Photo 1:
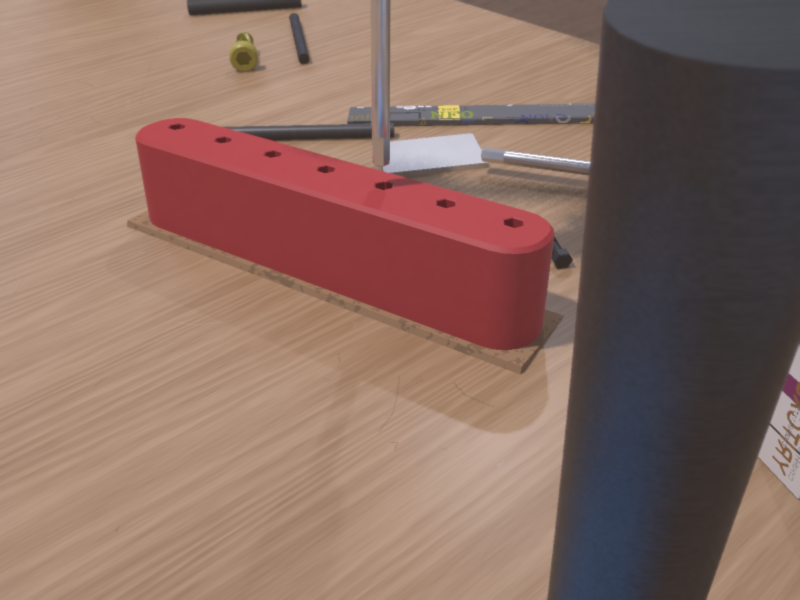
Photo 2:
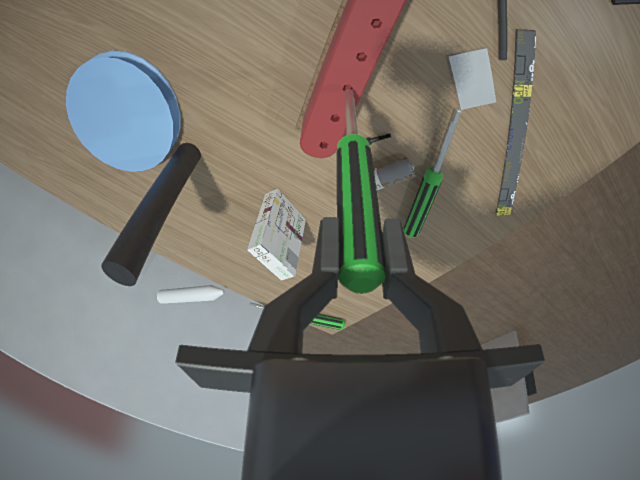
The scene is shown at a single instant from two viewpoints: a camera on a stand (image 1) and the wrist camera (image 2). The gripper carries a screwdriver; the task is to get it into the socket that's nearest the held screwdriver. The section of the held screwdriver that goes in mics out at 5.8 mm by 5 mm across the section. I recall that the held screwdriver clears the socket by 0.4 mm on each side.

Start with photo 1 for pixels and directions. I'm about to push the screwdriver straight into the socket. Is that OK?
Not yet. Roll the screwdriver 19° clockwise, as seen from its back end. Move the screwdriver 0.9 mm right and 0.6 mm toward the camera. Then push it straight in.
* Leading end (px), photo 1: x=381, y=163
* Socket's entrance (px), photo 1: x=383, y=185
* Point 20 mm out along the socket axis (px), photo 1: x=383, y=127
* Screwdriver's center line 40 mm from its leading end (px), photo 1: x=380, y=39
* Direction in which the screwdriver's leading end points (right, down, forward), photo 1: [-0.01, 0.84, 0.54]
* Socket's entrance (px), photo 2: x=347, y=89
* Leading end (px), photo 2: x=348, y=92
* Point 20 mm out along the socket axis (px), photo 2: x=348, y=102
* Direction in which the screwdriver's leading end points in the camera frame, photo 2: [0.03, -0.76, 0.65]
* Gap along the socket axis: 7.4 mm
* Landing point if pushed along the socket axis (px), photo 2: x=348, y=87
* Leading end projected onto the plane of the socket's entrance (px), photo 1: x=381, y=184
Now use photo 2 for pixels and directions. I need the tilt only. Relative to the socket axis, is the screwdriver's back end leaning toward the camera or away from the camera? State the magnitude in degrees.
0°
